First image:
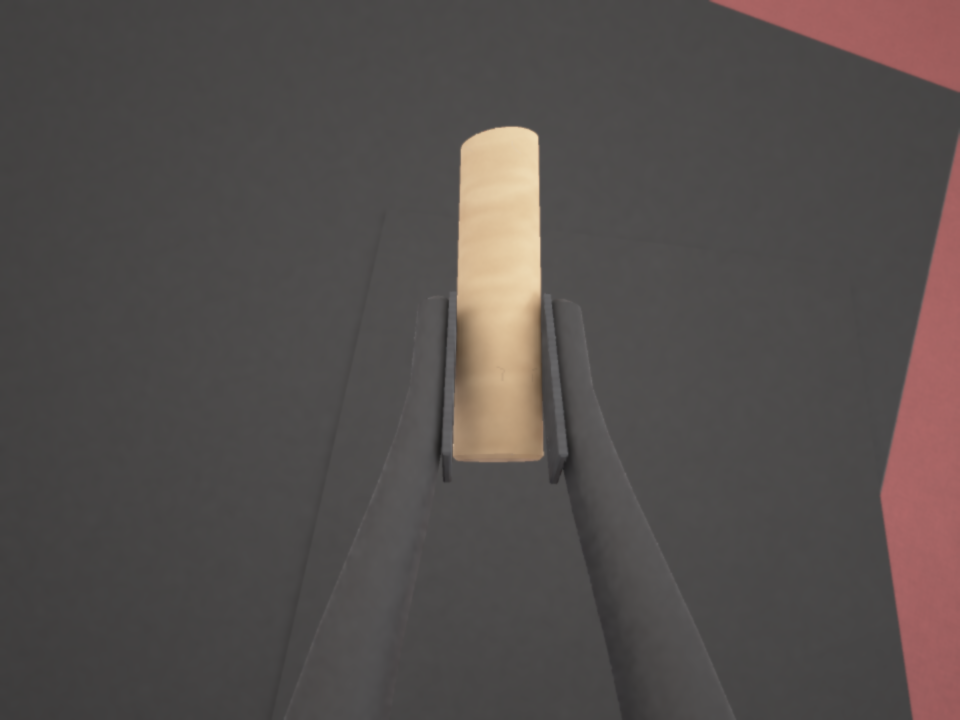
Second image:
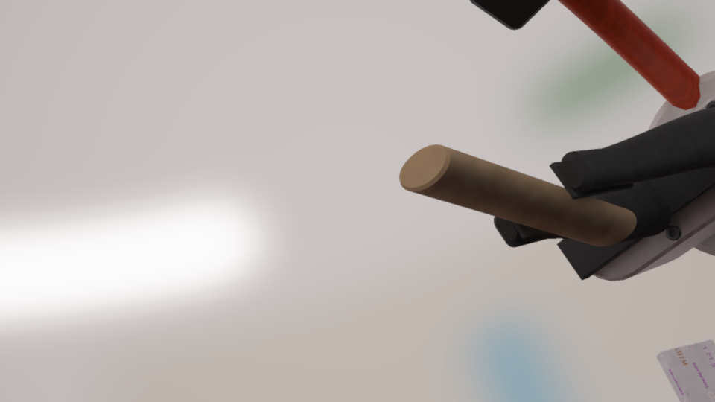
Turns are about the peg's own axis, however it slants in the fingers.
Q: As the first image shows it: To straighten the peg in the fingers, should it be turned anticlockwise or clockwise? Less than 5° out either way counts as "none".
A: Clockwise

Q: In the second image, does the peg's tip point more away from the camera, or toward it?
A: Toward

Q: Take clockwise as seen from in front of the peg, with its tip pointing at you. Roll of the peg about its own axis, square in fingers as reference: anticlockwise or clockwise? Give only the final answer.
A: Clockwise
